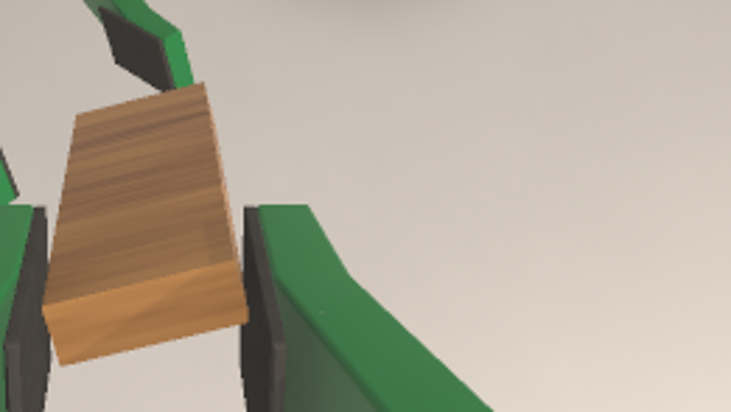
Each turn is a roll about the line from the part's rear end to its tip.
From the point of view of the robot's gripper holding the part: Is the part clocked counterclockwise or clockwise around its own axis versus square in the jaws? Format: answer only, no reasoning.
Counterclockwise
